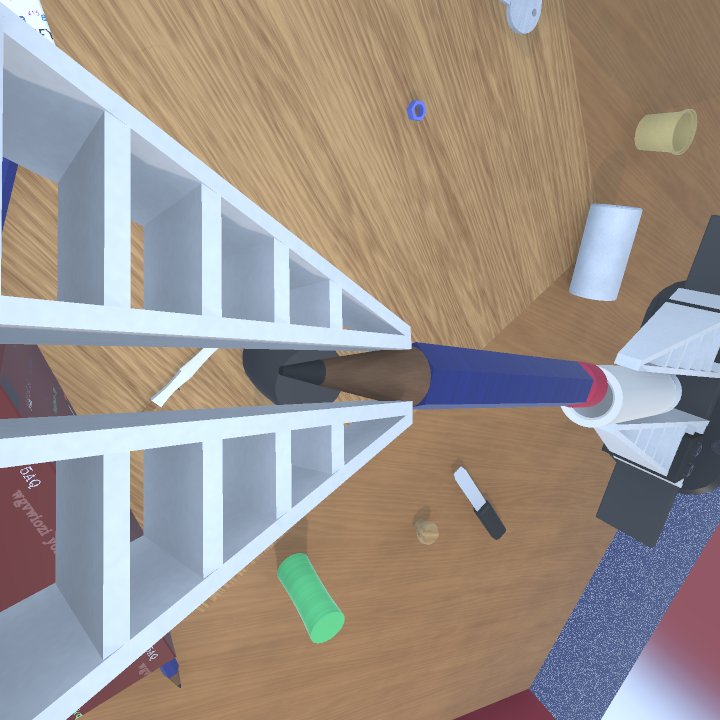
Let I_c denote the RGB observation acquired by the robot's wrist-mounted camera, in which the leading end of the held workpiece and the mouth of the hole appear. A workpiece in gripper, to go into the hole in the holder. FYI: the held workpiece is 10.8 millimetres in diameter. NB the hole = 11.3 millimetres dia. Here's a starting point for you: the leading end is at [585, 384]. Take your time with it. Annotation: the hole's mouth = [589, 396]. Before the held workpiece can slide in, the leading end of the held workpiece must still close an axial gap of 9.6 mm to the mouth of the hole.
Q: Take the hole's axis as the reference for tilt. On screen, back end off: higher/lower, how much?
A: Higher, 2.5°
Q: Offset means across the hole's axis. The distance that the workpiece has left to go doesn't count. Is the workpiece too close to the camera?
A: Yes.
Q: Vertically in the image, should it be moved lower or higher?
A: Lower
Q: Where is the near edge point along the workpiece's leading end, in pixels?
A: [604, 383]
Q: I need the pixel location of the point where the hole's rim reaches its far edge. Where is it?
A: [567, 397]
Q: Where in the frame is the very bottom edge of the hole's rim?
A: [591, 418]
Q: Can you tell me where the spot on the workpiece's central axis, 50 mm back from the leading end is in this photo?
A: [463, 379]
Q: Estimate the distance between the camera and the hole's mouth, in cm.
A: 13.7 cm
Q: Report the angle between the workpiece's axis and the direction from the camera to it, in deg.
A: 22.3 degrees
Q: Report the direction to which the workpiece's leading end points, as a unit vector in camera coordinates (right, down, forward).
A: [0.74, 0.05, 0.67]
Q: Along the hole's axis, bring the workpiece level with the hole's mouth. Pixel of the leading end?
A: [601, 383]
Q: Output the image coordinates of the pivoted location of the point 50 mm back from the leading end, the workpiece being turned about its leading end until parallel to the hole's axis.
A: [463, 391]
